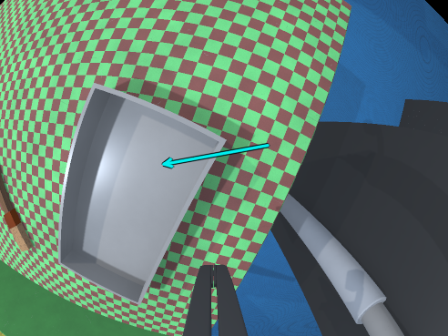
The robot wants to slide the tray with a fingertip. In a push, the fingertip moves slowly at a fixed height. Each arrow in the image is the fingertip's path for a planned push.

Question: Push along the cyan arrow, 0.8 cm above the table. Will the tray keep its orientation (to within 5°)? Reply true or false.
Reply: false
